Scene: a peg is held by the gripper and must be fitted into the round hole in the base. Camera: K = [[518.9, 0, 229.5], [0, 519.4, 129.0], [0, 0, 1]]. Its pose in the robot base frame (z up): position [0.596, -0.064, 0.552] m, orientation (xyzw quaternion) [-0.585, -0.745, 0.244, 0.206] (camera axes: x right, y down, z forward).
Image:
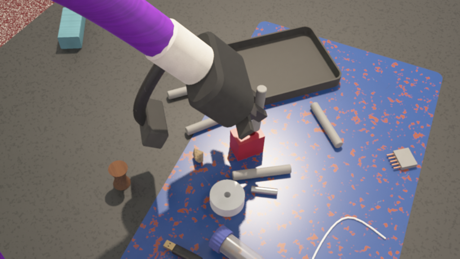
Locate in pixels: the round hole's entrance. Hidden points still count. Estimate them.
[250, 131]
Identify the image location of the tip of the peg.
[255, 128]
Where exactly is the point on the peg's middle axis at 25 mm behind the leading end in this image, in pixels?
[257, 115]
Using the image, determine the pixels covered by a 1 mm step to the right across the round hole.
0.8
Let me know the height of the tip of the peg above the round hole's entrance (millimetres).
7.6
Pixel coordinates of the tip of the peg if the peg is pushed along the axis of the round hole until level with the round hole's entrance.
[254, 131]
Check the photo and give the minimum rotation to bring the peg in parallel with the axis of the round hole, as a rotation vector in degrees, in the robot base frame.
[2, 1, 0]
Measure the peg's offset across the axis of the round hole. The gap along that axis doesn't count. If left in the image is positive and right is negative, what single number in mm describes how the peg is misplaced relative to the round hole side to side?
-5.2 mm
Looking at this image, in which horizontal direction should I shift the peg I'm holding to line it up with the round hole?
To the left.
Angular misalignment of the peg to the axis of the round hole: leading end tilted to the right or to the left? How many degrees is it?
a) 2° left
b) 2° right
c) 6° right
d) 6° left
a
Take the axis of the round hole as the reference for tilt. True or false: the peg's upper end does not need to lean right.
true
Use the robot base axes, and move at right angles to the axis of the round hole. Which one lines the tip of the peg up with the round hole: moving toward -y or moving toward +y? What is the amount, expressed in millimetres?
5.1 mm -y
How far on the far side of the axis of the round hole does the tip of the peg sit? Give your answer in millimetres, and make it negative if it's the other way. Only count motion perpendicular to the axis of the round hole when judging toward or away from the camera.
0.7
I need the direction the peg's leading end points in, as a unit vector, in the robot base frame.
[0.01, -0.04, -1.00]
